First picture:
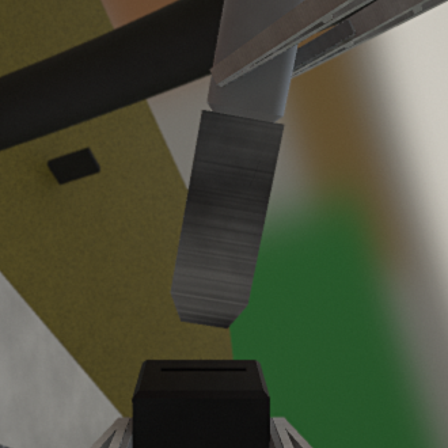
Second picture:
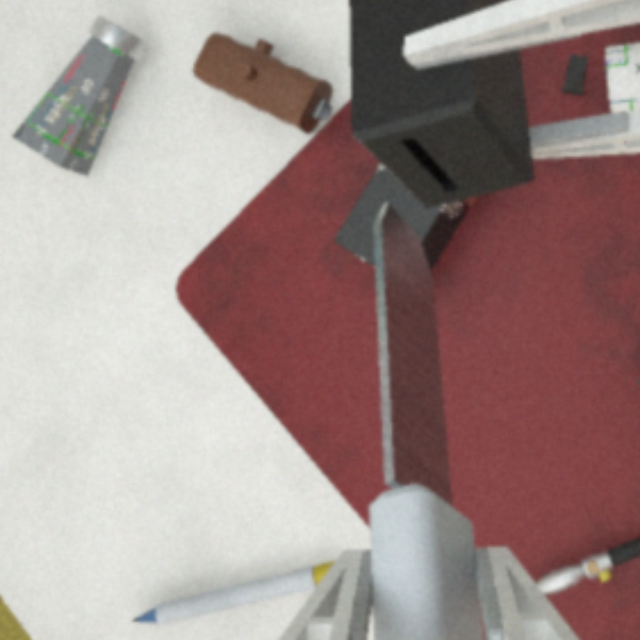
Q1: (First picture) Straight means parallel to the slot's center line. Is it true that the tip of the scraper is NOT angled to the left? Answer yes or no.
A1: no
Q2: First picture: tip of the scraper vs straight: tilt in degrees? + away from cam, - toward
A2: +6°
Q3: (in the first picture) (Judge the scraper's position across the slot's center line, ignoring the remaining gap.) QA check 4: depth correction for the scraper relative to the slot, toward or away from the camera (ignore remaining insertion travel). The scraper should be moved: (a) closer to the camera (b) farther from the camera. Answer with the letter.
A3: a
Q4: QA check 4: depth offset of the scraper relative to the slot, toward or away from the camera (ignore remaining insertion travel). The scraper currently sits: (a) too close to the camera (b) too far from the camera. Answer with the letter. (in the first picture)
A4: b
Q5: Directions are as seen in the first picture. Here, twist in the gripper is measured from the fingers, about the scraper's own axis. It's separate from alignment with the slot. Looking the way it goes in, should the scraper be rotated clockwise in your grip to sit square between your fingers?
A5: Yes
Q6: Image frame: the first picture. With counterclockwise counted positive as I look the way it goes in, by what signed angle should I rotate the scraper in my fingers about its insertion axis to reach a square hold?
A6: -26°
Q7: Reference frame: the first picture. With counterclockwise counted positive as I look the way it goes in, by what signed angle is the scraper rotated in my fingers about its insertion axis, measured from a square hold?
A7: 26°
